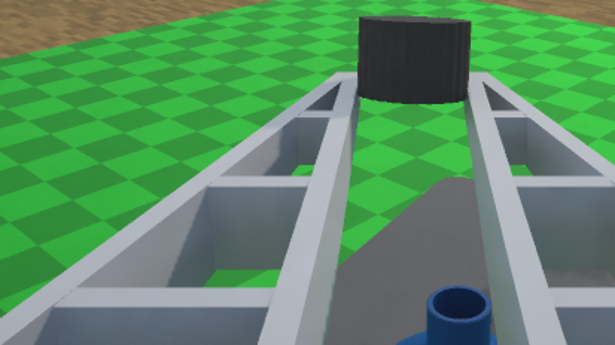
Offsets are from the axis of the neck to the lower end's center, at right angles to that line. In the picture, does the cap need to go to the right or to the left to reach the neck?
It needs to go to the right.
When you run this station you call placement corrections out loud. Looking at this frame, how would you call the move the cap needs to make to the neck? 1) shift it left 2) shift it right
2
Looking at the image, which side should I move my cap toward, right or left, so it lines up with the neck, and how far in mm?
Right, 10 mm
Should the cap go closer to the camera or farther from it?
Closer
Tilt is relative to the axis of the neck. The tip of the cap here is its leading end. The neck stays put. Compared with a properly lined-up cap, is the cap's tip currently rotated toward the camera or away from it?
The tip is rotated 12° toward the camera.
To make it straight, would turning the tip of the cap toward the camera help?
No
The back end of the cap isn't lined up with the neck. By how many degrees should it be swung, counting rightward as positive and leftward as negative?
-2°
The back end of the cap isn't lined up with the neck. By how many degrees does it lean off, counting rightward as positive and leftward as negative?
+2°
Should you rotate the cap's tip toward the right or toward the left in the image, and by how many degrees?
Toward the right, 2°
